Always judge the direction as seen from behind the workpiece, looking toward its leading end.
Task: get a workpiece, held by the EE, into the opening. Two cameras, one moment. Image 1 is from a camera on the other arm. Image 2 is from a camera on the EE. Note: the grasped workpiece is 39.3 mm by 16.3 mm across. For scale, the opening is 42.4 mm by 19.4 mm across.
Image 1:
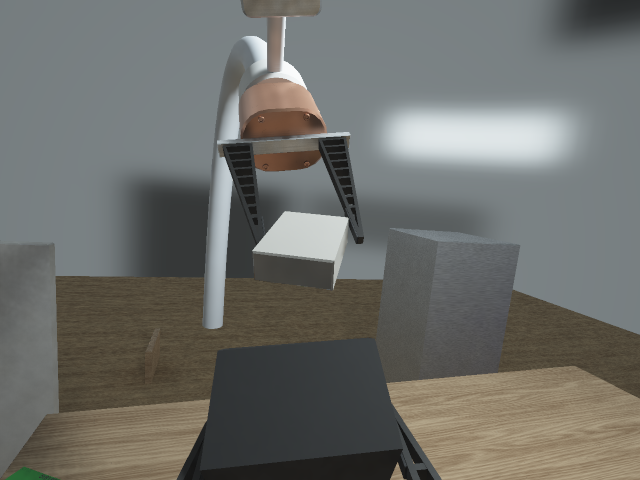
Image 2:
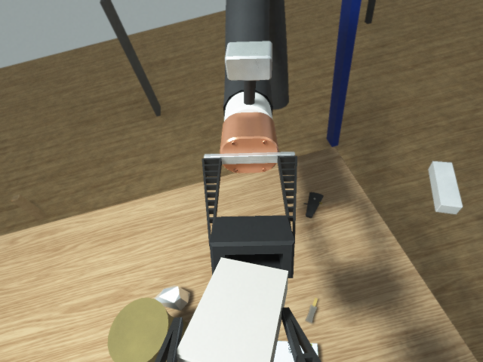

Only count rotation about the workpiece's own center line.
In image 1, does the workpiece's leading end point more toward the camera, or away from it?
Toward
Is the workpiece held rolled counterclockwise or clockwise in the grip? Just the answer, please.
Counterclockwise
